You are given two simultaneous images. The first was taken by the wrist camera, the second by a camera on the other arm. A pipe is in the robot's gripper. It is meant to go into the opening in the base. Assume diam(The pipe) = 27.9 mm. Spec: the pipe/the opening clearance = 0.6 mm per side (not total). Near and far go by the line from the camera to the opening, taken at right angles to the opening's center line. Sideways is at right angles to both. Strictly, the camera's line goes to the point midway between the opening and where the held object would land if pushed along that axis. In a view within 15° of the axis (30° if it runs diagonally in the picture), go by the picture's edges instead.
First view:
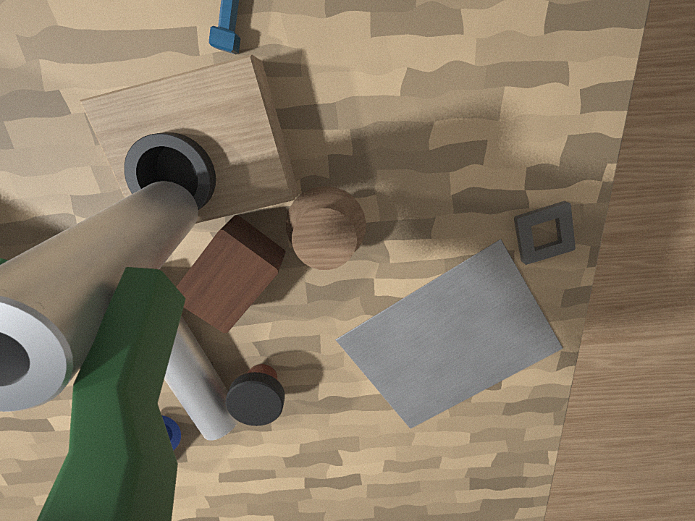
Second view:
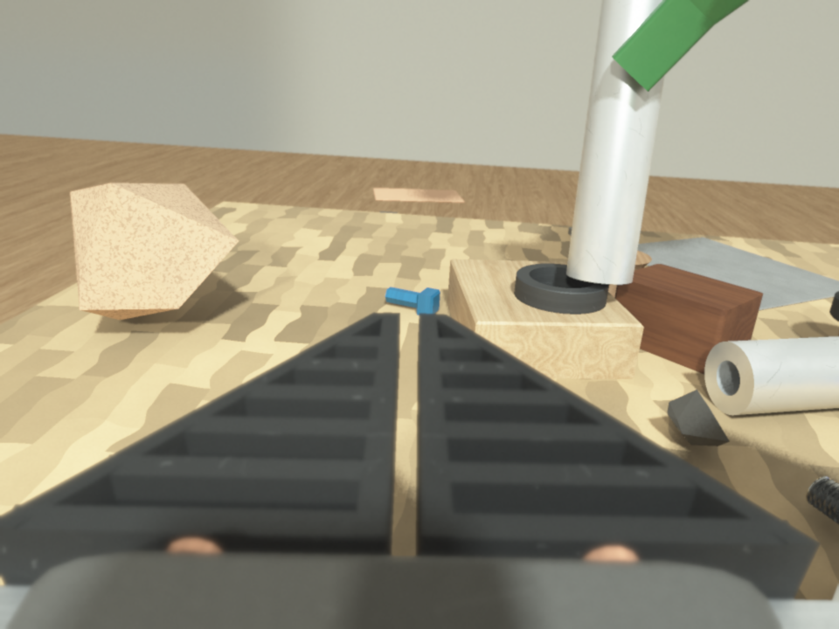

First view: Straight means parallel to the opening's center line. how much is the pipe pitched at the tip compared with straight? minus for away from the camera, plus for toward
-7°

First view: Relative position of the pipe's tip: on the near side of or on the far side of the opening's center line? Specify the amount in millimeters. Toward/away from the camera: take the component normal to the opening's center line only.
7.5 mm to the far side

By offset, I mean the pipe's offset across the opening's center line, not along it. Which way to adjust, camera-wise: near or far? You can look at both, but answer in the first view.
Near.

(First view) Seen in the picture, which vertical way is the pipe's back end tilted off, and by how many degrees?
Down, 3°
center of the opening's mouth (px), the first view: (167, 177)
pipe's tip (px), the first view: (168, 209)
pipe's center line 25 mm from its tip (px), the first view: (151, 224)
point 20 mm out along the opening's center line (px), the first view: (147, 185)
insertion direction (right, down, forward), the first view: [-0.02, -0.37, 0.93]
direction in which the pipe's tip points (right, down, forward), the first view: [-0.15, -0.37, 0.92]
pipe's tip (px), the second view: (598, 277)
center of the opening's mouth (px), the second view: (562, 277)
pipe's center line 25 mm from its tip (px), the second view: (607, 219)
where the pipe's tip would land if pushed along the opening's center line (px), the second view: (598, 281)
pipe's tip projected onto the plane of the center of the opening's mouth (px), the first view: (169, 208)
